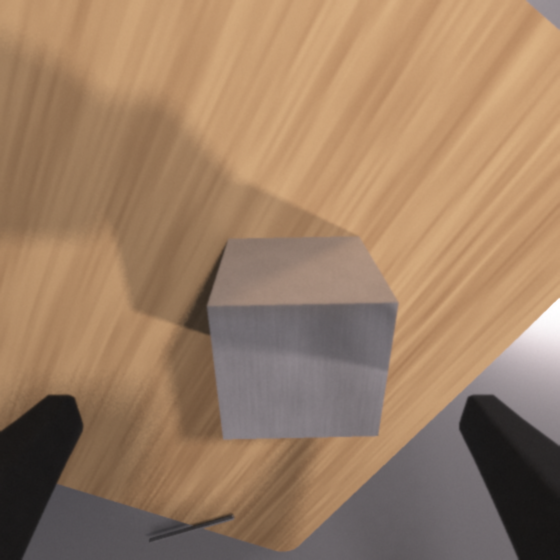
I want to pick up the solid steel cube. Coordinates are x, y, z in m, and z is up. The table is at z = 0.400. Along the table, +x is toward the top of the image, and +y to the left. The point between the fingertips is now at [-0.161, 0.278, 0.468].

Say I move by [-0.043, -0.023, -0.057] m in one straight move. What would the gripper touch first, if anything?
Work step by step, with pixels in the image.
Path of the gripper's tip: [272, 411] to [323, 383]
Height above the table: 0.068 m to 0.011 m
Nothing is in the way.
Answer: Nothing

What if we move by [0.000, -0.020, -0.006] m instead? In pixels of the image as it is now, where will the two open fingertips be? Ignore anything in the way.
[163, 392] and [523, 392]

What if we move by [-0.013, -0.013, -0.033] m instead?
[168, 366] and [448, 366]
